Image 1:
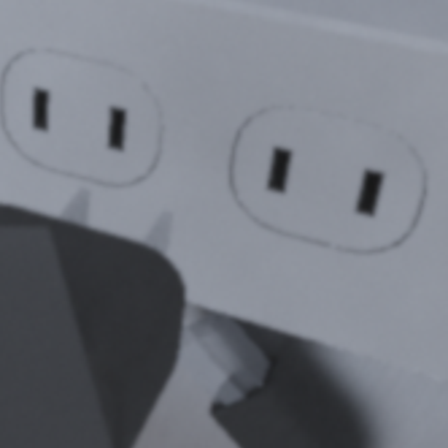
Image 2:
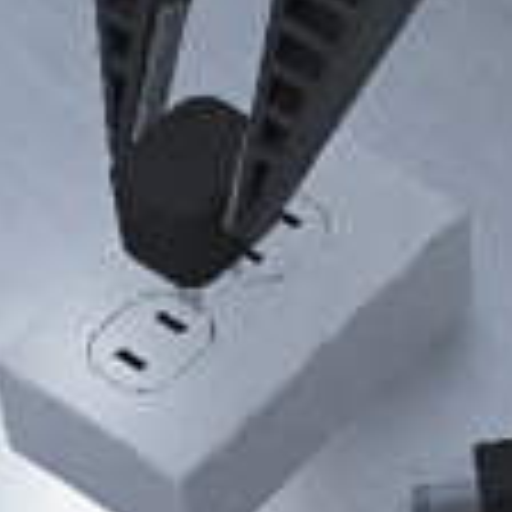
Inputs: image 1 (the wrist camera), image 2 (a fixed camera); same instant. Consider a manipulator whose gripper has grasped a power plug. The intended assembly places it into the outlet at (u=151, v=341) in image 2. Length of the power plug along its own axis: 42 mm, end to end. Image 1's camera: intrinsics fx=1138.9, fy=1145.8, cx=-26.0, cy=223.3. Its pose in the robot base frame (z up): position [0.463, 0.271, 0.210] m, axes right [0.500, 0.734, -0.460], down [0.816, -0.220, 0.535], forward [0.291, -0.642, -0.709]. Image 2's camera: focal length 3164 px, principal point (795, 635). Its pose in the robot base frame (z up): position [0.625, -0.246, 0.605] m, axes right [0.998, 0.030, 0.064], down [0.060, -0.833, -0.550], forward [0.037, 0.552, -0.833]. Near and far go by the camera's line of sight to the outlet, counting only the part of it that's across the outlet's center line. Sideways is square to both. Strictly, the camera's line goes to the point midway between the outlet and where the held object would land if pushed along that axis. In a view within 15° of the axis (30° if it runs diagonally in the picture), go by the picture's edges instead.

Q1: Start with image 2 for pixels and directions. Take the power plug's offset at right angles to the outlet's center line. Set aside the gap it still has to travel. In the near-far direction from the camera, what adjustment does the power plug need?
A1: Move it nearer the camera.

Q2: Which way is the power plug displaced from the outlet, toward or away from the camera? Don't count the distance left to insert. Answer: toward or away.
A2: away

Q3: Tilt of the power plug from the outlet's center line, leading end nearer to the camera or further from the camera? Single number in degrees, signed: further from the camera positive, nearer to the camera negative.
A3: 0

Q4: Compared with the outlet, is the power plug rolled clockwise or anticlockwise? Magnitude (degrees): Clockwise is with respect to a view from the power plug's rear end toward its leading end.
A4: 0 degrees

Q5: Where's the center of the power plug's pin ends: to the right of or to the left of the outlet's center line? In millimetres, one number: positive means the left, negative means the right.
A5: -14.0
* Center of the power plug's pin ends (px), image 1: (125, 216)
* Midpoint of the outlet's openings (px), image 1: (78, 119)
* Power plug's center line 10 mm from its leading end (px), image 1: (99, 254)
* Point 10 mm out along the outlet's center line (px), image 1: (51, 151)
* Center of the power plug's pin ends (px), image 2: (210, 286)
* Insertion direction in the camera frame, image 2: [-0.06, 0.55, 0.83]
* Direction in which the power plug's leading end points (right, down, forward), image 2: [-0.06, 0.55, 0.83]
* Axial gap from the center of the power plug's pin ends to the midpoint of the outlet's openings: 11.2 mm
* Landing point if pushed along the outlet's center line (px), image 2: (215, 320)
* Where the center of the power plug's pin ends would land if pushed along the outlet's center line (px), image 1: (152, 177)
